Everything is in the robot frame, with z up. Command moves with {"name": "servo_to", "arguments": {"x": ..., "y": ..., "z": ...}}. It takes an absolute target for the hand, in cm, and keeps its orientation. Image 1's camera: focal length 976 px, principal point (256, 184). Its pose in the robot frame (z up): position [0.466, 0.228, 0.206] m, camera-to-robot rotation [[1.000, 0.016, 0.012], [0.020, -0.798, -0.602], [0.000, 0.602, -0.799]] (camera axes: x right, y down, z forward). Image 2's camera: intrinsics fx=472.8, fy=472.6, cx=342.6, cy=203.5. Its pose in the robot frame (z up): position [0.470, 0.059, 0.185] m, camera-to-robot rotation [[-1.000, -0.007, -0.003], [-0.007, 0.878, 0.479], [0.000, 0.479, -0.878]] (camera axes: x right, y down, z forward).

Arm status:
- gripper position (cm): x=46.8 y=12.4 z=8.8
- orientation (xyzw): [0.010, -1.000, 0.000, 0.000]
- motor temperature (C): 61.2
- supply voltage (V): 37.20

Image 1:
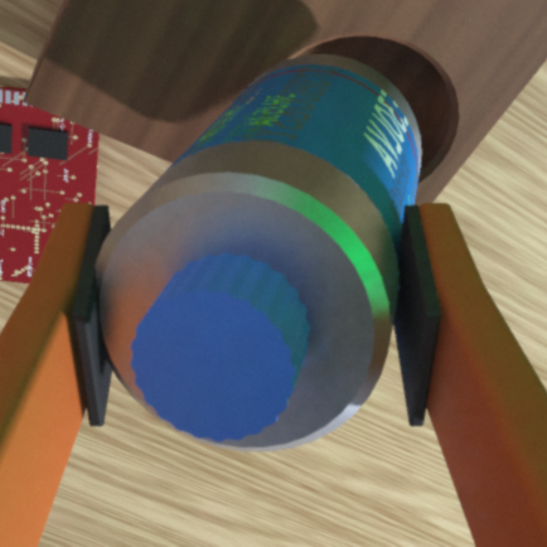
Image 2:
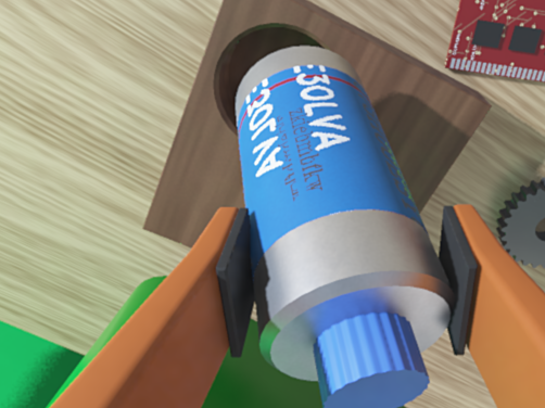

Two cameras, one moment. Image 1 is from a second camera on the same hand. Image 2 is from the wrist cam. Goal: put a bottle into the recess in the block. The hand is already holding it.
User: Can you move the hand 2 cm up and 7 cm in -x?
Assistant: {"name": "servo_to", "arguments": {"x": 39.8, "y": 12.4, "z": 10.8}}
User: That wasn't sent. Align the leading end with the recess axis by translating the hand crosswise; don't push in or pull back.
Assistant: {"name": "servo_to", "arguments": {"x": 47.6, "y": 12.4, "z": 8.8}}
